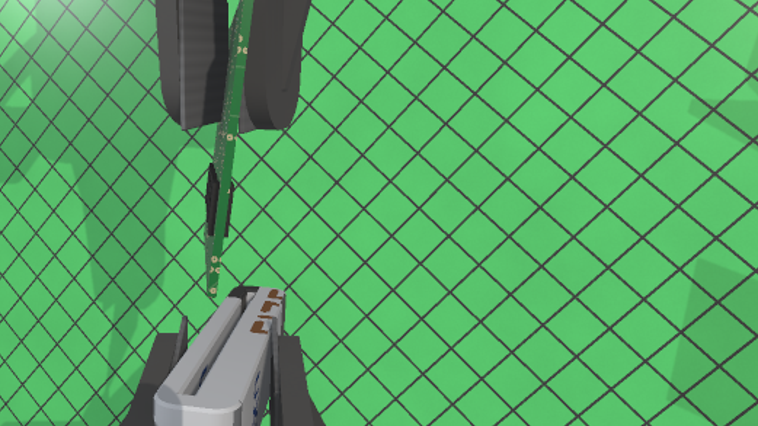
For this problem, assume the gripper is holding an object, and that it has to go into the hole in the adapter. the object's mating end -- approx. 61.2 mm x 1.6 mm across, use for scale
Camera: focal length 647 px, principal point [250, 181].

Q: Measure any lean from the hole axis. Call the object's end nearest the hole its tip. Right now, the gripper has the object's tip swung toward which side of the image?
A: Left

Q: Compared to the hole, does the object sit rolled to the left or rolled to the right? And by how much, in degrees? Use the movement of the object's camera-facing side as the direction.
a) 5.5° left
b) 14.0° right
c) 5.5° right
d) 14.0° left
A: b

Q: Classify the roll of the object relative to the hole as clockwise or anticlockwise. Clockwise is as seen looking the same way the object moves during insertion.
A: Anticlockwise

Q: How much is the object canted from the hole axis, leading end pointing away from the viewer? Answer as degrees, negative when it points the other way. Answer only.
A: -0.8

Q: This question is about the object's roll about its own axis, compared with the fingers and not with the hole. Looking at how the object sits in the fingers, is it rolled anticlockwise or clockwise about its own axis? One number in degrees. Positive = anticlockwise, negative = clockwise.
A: 26.3

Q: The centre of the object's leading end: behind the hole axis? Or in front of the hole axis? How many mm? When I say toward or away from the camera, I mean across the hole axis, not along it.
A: Behind, 11.4 mm

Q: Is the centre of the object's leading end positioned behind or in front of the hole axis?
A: Behind

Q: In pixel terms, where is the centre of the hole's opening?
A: [226, 330]

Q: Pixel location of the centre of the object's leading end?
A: [208, 259]

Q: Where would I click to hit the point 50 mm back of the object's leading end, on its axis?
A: [237, 29]

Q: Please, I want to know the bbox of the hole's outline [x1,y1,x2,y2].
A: [182, 290, 255, 392]

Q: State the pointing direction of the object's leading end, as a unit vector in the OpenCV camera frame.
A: [-0.13, 0.99, 0.09]

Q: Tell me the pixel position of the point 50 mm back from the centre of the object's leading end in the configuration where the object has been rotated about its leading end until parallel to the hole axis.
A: [218, 27]

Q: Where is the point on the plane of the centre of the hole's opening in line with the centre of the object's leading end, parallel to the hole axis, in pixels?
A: [206, 311]
